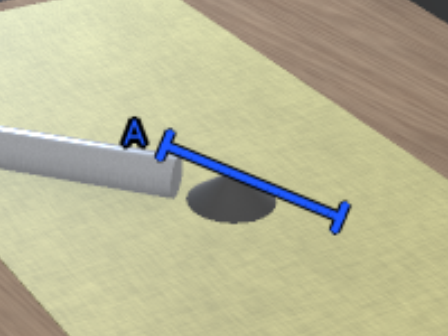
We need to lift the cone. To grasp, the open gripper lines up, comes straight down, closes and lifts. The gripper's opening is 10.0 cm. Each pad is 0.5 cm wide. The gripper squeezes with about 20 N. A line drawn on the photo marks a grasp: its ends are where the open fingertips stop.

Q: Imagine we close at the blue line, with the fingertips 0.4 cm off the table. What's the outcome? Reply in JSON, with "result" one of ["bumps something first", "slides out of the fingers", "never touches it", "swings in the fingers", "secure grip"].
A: {"result": "slides out of the fingers"}
